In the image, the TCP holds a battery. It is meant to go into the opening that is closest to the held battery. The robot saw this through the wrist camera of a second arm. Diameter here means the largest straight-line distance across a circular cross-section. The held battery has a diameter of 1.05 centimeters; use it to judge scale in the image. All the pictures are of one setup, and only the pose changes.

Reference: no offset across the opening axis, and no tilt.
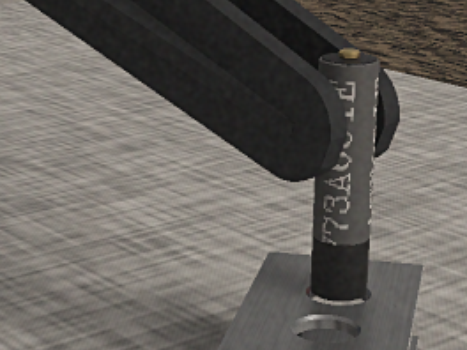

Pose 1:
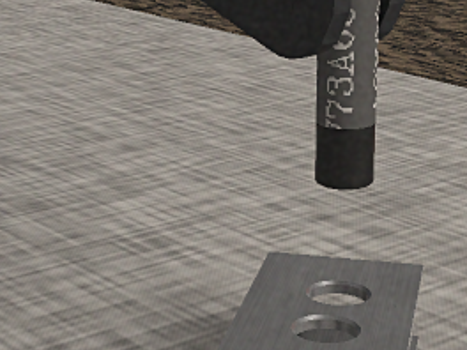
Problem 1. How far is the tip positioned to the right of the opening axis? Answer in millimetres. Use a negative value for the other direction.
+0.1
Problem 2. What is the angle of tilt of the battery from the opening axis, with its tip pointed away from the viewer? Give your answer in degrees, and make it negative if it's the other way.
0

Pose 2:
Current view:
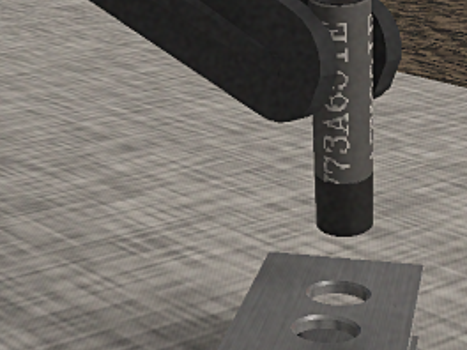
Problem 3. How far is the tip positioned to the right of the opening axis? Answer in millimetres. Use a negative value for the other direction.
+0.6
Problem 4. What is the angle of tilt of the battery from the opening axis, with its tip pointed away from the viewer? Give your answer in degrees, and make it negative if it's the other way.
+11

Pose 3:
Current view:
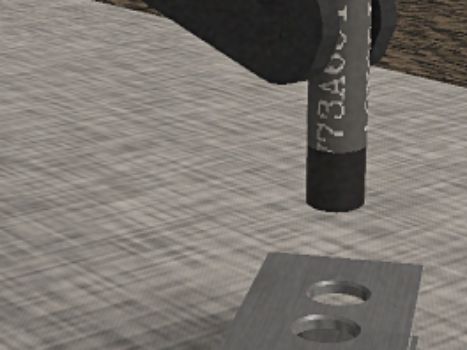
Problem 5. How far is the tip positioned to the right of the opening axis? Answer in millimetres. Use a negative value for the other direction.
-1.3
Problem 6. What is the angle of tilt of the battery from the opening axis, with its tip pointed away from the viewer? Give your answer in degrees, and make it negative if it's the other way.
+2

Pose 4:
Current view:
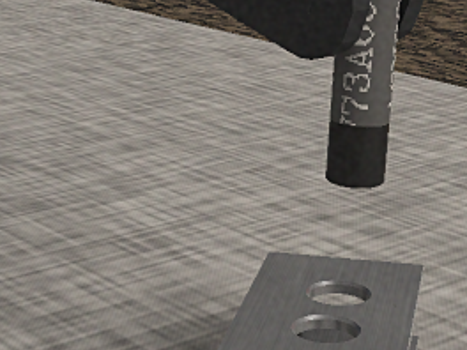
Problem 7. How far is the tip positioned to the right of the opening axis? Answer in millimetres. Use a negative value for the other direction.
+2.0
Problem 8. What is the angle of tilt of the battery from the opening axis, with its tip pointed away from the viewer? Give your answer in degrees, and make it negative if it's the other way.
-2

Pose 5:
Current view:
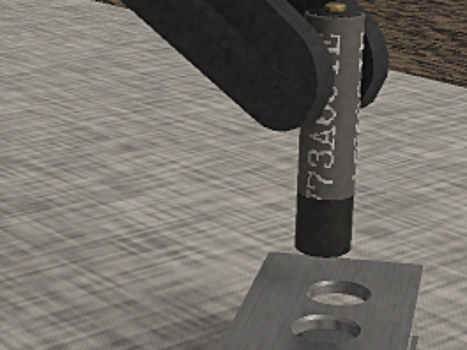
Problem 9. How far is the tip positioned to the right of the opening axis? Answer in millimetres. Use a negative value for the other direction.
-3.3
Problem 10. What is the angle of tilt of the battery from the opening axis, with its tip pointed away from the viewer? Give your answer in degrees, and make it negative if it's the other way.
-1

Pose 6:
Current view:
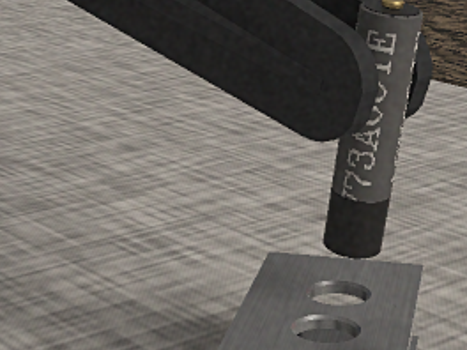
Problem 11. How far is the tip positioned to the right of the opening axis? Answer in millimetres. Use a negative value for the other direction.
+2.0
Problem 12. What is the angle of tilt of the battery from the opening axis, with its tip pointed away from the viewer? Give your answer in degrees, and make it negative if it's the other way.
+4
